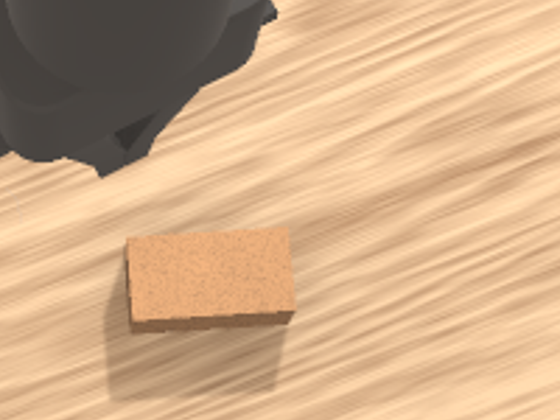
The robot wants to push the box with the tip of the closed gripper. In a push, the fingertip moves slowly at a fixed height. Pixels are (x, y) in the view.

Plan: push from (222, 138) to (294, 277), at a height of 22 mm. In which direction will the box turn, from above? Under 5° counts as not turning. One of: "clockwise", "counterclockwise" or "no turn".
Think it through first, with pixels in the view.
In the view, it goes mostly down.
The center of mass is at (208, 281). Projected to the push's height, it's at (209, 276).
The push's line passes right of the center of mass.
Pushing down, right of the center of mass, turns it clockwise.
Answer: clockwise
